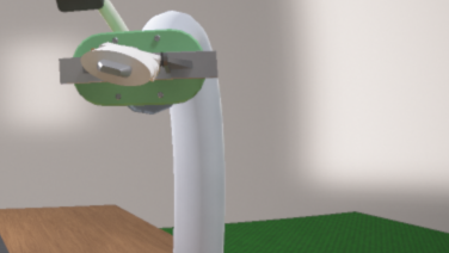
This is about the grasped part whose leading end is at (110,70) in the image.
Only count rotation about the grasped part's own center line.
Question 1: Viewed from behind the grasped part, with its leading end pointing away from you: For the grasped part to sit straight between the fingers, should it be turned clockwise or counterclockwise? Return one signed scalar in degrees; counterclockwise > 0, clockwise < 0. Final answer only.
-17
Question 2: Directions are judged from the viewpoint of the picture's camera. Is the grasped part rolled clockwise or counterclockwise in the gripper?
clockwise
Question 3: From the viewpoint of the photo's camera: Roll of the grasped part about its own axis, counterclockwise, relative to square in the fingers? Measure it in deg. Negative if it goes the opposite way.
-17
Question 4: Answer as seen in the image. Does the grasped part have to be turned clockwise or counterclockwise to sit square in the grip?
counterclockwise
